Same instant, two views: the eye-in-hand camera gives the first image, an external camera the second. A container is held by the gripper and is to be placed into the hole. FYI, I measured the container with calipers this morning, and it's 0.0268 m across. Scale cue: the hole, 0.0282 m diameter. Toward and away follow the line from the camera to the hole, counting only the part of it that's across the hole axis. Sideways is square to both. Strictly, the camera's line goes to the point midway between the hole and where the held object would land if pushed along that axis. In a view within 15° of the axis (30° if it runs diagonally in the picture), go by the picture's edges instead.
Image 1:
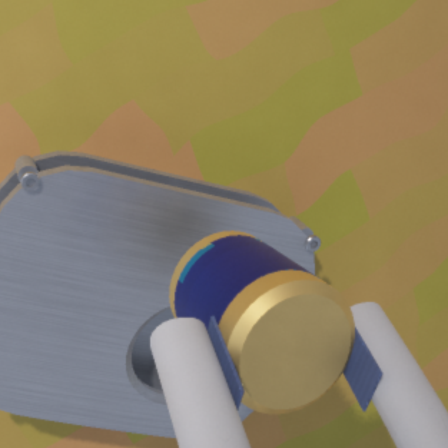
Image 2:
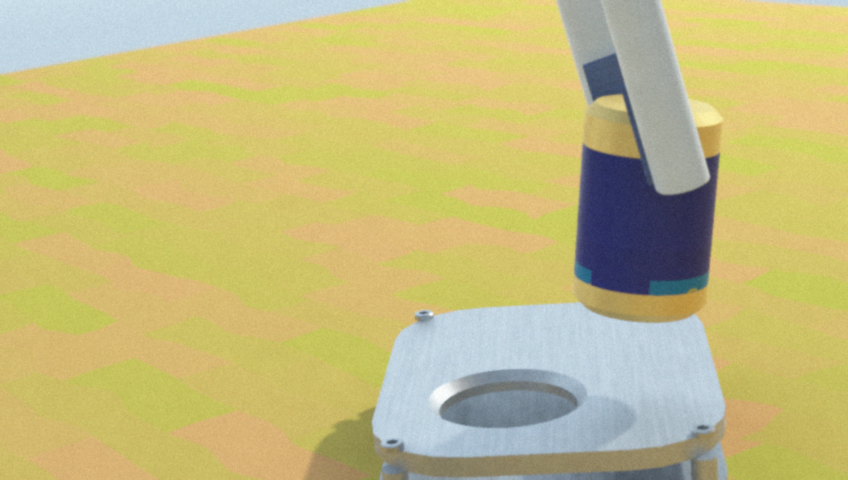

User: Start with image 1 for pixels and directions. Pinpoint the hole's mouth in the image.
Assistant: (185, 355)

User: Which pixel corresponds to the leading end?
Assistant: (222, 285)

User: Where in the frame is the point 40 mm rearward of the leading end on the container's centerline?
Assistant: (294, 351)

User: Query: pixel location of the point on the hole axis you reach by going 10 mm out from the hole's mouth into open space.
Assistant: (195, 374)

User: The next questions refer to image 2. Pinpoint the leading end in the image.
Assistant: (638, 305)

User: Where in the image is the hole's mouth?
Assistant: (507, 397)

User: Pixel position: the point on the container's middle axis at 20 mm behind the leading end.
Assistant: (646, 209)

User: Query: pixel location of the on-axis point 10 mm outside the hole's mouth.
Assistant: (504, 350)

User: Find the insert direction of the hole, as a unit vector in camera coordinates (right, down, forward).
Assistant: [0.08, 0.96, 0.27]

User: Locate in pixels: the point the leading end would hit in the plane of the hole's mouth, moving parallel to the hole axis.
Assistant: (642, 380)

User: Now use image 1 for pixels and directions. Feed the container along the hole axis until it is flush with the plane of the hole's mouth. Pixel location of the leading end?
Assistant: (201, 257)

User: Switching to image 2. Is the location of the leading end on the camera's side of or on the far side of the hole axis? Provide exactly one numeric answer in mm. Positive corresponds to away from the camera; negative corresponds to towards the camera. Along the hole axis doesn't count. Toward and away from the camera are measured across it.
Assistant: 5

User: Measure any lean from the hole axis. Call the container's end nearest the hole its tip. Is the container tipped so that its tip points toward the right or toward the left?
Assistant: Its tip points toward the left.

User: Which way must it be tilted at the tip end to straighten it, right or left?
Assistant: right

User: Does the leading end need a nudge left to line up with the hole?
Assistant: Yes

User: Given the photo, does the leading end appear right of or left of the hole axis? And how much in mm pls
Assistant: Right, 27 mm
